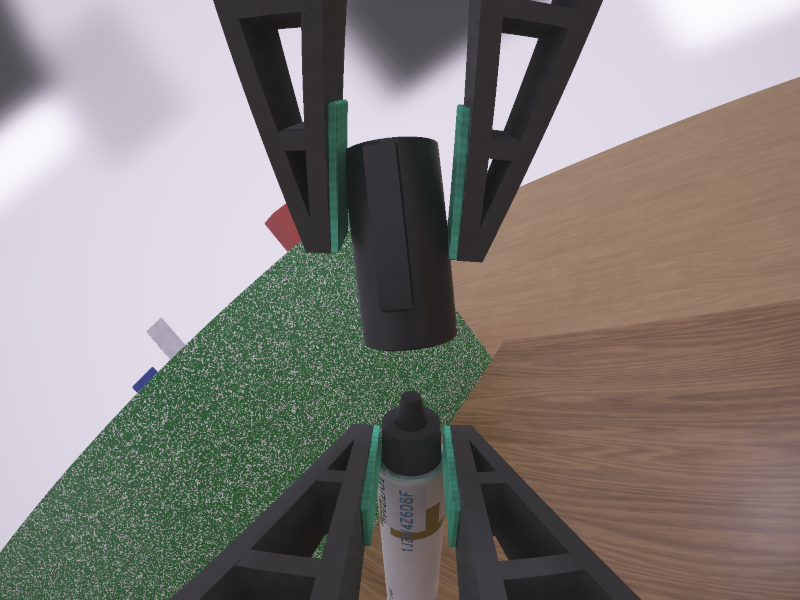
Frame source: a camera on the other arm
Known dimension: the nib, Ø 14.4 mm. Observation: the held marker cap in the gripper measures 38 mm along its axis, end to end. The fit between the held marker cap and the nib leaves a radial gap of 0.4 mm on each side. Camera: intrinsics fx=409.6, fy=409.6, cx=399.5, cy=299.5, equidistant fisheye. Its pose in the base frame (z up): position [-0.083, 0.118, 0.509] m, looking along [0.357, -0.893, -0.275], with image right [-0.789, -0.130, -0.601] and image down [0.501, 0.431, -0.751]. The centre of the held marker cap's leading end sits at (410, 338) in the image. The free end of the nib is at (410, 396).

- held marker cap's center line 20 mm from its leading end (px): (400, 239)
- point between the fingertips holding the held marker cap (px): (395, 245)
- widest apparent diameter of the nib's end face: 20 px
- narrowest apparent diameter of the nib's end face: 11 px
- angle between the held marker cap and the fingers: 24°
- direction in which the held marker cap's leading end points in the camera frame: [0.11, 0.98, 0.14]

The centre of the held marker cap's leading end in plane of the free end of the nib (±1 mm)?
no
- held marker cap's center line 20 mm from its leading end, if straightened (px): (409, 241)
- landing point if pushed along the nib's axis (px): (411, 391)

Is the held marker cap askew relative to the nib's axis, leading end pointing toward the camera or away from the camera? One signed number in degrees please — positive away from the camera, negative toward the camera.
-13

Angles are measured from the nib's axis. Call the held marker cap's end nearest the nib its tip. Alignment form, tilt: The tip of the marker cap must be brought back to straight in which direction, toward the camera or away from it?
The tip must be brought back 13° away from the camera.

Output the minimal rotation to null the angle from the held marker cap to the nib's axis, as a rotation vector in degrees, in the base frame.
[-10, -7, -8]

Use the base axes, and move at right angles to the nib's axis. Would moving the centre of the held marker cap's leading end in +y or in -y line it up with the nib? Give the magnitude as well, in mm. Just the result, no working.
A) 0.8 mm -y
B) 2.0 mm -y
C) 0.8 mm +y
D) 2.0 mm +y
D

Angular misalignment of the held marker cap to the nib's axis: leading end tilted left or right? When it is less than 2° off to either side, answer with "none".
right

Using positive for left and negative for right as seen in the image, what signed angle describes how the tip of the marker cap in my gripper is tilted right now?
-5°

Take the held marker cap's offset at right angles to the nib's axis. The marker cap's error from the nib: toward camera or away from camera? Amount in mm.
Away from camera, 2.0 mm.

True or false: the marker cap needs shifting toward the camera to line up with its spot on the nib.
True

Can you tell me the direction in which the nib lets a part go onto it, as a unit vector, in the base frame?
[0.58, 0.07, -0.81]
